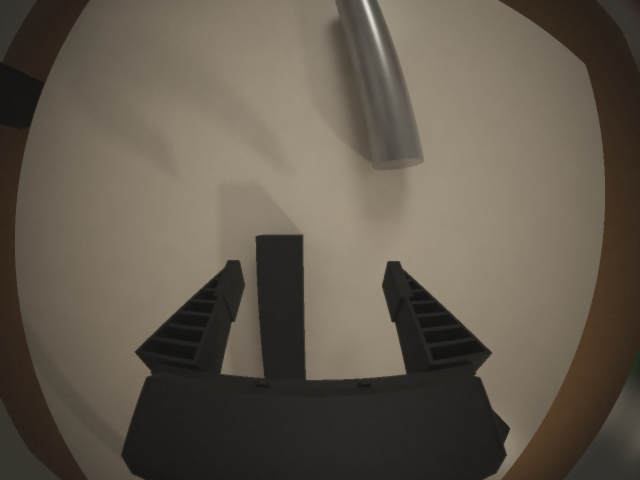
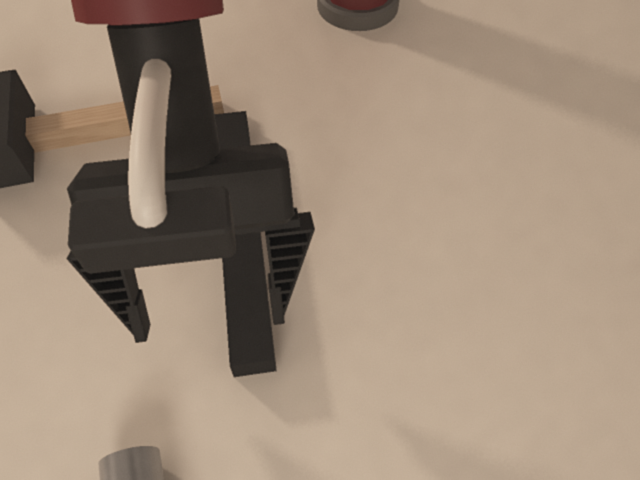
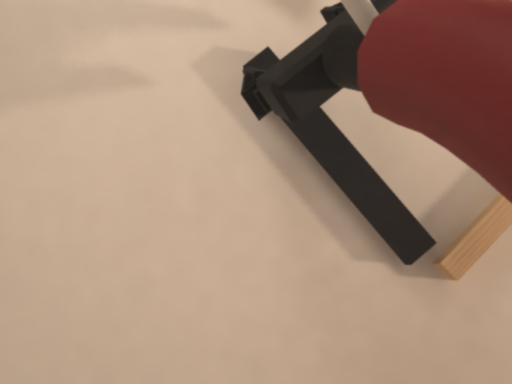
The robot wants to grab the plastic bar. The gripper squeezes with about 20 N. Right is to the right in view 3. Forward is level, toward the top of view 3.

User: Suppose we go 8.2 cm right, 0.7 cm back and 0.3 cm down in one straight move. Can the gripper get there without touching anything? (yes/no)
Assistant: yes
